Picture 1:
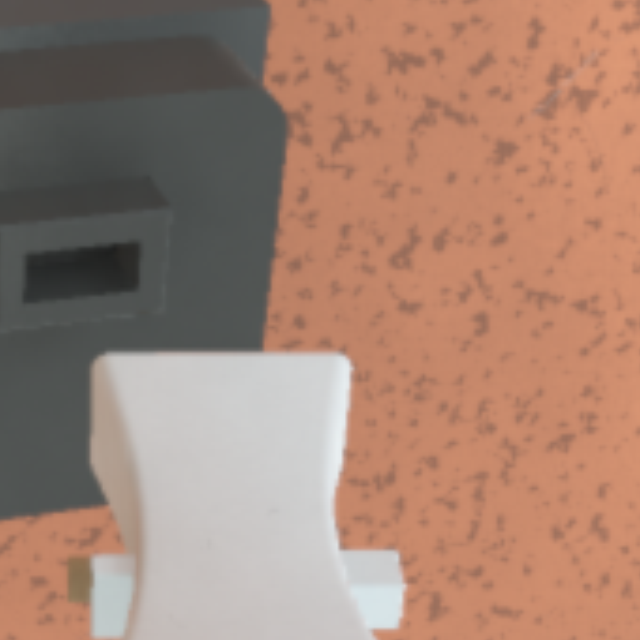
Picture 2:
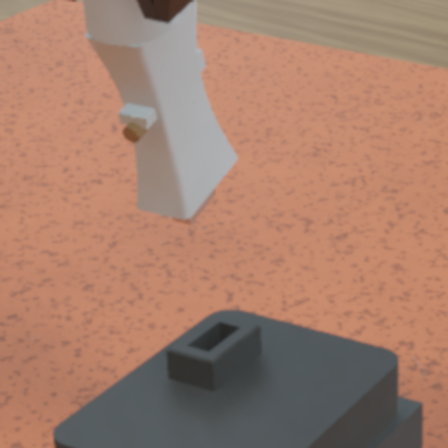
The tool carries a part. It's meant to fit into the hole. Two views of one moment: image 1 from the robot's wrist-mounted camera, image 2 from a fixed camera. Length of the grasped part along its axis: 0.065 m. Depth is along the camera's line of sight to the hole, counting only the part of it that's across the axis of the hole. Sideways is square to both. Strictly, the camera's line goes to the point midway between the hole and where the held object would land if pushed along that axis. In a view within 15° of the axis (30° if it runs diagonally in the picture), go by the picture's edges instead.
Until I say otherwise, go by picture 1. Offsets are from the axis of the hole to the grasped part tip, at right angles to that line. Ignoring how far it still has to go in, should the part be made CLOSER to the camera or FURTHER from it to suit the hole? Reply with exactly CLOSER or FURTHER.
FURTHER
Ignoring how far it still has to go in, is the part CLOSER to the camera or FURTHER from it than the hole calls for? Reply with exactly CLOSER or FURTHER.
CLOSER
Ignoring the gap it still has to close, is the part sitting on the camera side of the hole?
Yes
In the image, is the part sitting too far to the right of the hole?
Yes
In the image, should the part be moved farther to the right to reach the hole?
No
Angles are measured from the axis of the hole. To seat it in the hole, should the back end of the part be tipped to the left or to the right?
right
